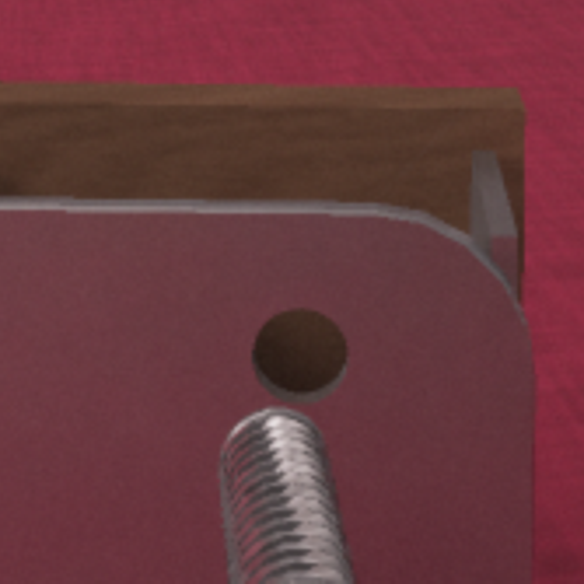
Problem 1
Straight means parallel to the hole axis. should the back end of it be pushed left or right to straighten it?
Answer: left

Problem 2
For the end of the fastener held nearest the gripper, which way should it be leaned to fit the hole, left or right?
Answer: left

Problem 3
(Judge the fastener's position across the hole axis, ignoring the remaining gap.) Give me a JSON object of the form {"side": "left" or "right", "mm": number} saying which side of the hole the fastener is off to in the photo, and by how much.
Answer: {"side": "left", "mm": 2}

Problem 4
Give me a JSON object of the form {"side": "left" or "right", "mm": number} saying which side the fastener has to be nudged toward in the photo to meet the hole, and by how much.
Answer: {"side": "right", "mm": 2}

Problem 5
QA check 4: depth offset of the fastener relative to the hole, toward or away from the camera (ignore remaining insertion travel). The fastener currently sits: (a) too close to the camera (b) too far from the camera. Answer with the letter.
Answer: a

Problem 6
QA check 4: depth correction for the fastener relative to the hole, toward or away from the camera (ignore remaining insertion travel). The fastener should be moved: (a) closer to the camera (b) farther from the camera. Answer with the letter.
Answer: b
